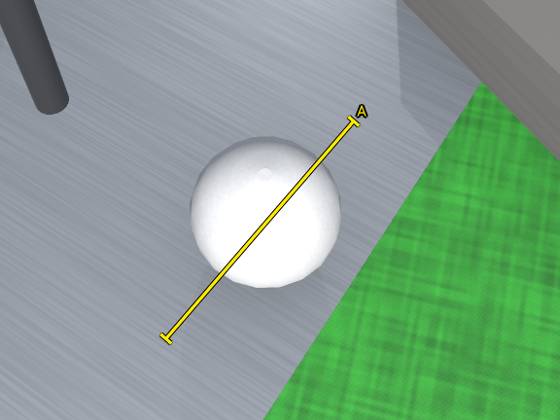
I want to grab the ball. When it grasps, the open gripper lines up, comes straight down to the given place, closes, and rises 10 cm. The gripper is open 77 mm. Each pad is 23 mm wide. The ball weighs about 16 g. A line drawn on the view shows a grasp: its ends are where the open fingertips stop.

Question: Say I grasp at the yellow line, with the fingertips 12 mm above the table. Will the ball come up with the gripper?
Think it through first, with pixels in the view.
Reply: Open fingertips: (165, 338) and (353, 121)
Way in: clear.
The fingers overlap it by 25 mm from their tips.
Width at the pads: 36 mm
Once gripped, the pads press on it head-on.
Weight: about 16 g
Center of mass: (265, 212), 0 mm horizontally from the middle of where it's gripped
The pads can hold that.
Answer: Yes.
